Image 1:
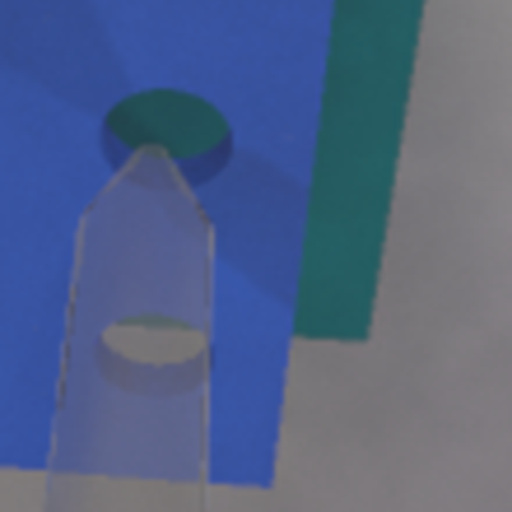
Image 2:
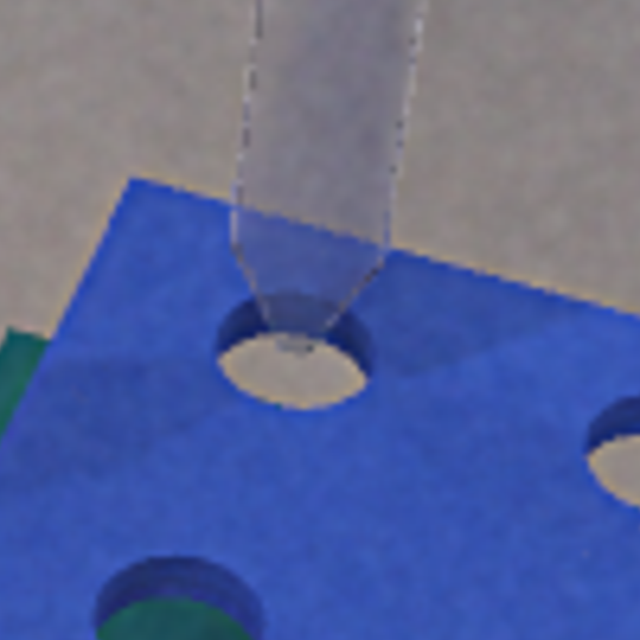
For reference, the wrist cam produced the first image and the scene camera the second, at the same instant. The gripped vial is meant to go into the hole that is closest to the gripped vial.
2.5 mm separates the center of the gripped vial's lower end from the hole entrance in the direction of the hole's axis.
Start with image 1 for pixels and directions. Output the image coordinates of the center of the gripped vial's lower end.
[151, 156]
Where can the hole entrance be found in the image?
[166, 141]
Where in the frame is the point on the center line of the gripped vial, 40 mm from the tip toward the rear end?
[128, 455]
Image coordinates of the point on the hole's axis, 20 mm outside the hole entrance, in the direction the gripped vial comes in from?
[155, 274]
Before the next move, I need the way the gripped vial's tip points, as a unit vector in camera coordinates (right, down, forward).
[0.06, -0.57, 0.82]
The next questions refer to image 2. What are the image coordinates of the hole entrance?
[295, 349]
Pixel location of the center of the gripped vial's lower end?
[295, 340]
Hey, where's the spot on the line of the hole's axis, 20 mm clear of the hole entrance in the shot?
[319, 184]
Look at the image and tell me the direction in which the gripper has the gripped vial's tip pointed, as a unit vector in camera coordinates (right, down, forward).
[-0.06, 0.73, 0.68]
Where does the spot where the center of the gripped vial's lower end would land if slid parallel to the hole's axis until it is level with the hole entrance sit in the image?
[292, 360]
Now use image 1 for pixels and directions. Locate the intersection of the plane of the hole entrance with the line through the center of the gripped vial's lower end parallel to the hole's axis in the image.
[153, 141]
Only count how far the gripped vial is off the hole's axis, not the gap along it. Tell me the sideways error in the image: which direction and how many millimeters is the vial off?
Left, 1.4 mm
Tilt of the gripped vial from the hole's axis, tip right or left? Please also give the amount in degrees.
left, 0.6°
